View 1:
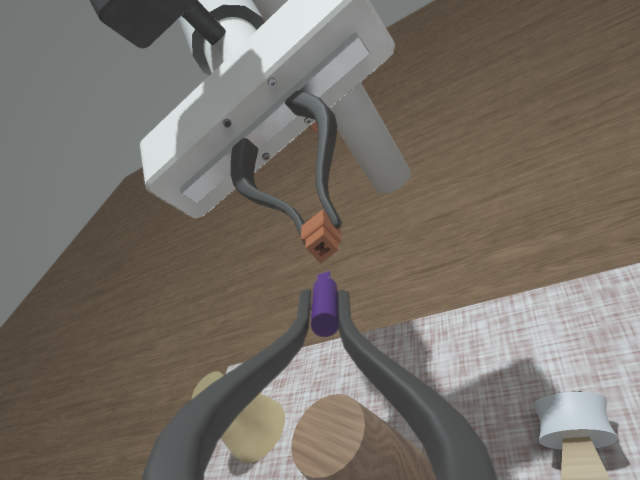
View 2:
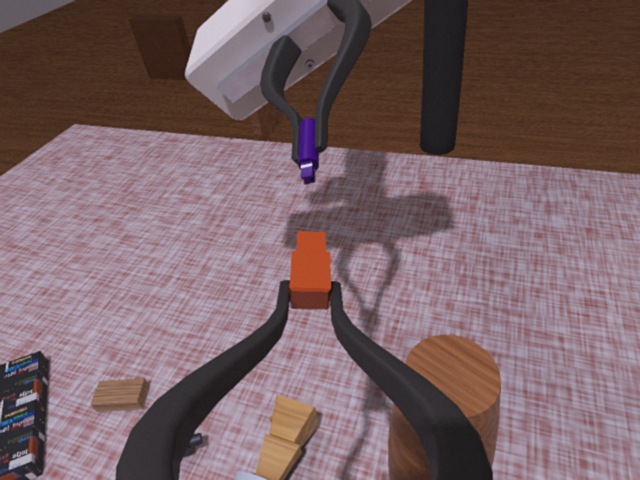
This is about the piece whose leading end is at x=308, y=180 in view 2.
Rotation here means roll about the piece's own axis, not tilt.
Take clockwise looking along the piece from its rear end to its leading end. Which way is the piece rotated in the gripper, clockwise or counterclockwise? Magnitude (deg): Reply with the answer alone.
21° counterclockwise
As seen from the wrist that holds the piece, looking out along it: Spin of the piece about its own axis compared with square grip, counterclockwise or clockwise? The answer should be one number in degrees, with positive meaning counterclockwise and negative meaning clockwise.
21
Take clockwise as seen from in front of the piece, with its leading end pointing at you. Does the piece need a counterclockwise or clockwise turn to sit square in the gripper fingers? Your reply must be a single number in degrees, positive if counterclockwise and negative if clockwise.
21
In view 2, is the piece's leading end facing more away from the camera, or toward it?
toward
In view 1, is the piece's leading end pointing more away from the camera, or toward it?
away
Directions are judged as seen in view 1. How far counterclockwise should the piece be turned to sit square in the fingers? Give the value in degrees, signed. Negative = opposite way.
-21
